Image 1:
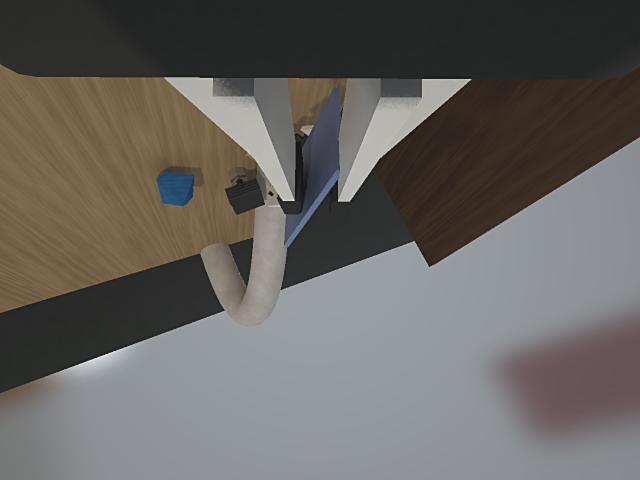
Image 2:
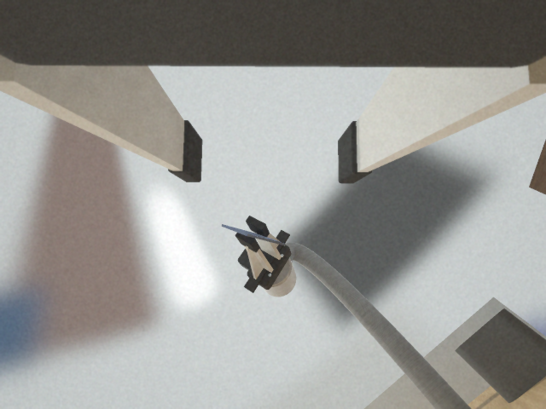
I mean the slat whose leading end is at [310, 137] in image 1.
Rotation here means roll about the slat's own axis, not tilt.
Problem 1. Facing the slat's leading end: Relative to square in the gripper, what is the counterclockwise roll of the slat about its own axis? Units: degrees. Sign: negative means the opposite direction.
23
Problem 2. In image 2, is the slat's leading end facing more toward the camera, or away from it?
toward
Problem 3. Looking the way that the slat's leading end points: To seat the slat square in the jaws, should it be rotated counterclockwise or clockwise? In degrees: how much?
counterclockwise, 23 degrees
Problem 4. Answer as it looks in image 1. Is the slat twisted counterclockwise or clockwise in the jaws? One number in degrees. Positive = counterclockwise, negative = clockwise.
-23
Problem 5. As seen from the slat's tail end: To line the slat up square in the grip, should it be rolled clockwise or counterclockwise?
counterclockwise
